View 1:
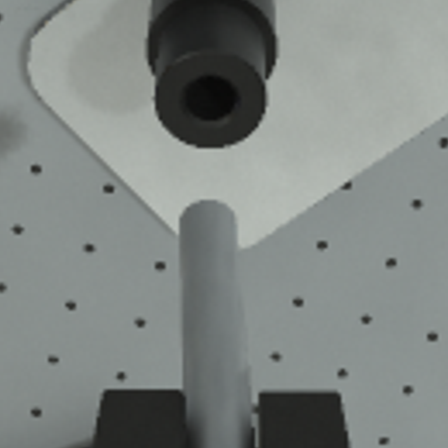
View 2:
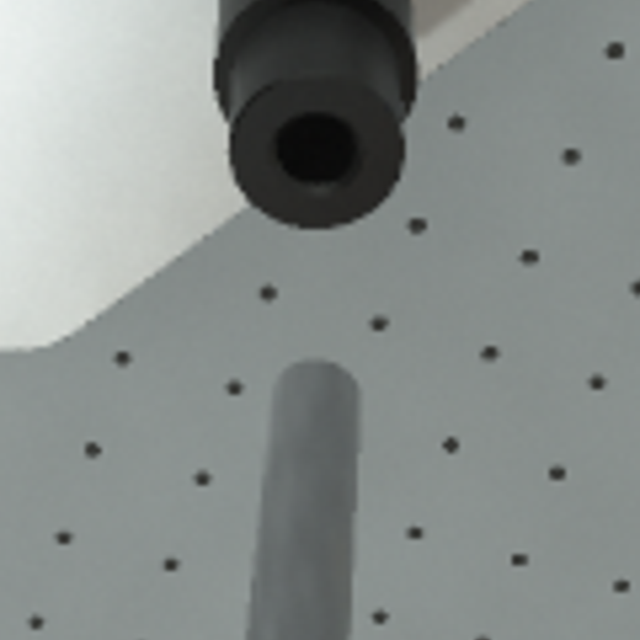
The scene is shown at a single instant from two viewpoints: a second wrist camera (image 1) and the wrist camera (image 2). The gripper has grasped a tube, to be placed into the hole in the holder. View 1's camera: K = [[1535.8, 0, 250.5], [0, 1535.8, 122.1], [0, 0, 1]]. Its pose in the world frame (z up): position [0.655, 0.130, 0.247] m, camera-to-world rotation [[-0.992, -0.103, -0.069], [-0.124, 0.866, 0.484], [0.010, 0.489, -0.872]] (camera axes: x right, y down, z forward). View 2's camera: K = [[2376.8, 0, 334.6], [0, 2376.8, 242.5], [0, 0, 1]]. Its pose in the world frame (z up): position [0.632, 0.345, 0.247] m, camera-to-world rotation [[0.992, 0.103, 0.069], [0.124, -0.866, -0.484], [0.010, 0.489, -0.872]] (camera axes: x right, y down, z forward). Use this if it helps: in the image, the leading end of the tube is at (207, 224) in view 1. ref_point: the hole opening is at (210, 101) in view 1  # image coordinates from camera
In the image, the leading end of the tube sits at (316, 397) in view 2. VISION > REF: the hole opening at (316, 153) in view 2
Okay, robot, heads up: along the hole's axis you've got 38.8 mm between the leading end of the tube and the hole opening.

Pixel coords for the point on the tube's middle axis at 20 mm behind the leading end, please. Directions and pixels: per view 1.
(212, 316)

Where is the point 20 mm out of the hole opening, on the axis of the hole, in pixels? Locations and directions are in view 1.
(208, 169)

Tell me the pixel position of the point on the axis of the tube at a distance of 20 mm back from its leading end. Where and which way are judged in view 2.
(305, 541)

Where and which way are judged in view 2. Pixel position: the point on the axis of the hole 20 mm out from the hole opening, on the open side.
(317, 255)

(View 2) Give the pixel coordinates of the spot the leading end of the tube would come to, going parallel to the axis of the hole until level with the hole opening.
(314, 181)

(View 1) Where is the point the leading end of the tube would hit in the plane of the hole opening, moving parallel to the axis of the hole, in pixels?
(211, 83)

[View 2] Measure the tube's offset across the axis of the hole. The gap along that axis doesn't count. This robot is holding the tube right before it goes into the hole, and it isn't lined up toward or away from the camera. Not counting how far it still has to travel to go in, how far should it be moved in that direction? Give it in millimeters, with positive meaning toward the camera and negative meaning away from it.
+3 mm

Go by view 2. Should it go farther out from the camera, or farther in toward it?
Farther in toward the camera, 3 mm.

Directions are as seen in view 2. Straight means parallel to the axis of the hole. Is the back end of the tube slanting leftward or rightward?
It slants leftward.

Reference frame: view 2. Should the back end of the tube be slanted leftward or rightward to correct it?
It should be slanted rightward.

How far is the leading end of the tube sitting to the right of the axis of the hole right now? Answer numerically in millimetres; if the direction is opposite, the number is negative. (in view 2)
0
